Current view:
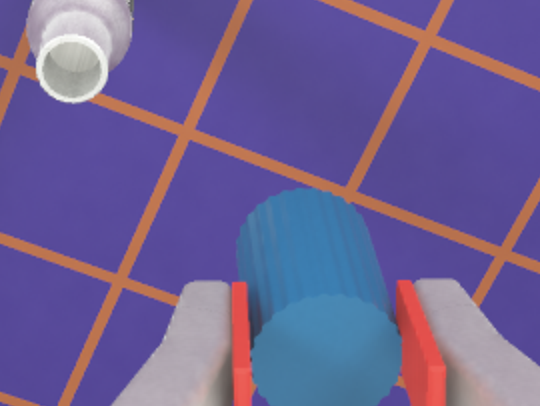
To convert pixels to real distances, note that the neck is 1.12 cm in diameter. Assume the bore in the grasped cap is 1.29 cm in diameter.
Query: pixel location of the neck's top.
(72, 69)

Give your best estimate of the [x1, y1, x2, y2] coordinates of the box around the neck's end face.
[36, 35, 108, 103]

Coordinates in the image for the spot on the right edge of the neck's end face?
(108, 67)

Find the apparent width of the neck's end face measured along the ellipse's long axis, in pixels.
73

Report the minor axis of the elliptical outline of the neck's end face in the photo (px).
68

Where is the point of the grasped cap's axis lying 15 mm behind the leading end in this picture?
(315, 306)

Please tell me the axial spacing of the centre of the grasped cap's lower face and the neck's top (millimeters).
32.4

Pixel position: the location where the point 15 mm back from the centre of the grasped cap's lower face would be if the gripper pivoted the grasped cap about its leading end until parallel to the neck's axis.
(316, 300)

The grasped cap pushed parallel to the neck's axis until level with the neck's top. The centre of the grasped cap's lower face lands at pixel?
(280, 156)

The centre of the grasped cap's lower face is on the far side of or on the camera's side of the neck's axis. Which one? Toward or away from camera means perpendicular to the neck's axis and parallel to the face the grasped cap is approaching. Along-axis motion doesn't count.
Far side

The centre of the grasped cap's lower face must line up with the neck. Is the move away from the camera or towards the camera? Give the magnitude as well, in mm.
16.5 mm towards

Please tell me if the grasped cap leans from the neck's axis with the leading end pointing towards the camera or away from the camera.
Towards
